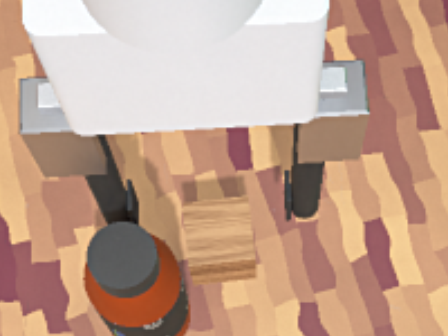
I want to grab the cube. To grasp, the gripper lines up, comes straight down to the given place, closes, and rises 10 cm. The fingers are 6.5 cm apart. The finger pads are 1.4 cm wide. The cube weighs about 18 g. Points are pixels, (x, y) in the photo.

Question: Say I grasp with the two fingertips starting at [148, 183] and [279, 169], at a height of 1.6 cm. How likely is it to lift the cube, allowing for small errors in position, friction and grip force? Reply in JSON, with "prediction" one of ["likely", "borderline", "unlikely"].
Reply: {"prediction": "unlikely"}
